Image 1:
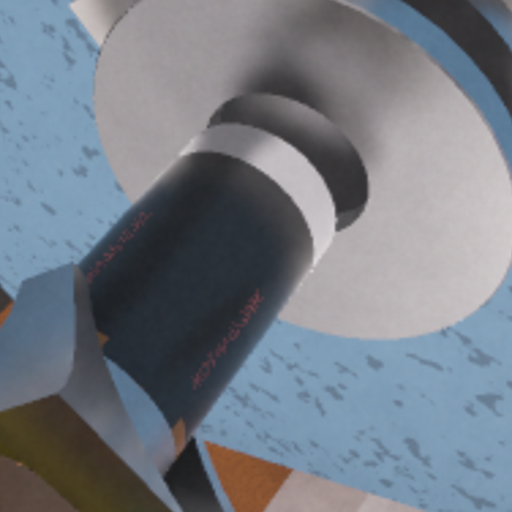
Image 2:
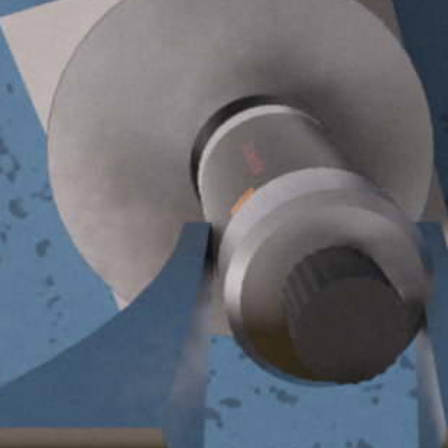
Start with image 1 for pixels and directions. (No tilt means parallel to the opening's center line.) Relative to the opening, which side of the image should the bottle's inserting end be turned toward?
Left
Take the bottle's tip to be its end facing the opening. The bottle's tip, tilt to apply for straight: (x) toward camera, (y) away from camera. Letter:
x
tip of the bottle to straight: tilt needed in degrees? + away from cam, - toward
-3°
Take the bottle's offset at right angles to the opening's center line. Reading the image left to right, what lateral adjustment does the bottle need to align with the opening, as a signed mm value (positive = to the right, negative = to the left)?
+1.0 mm
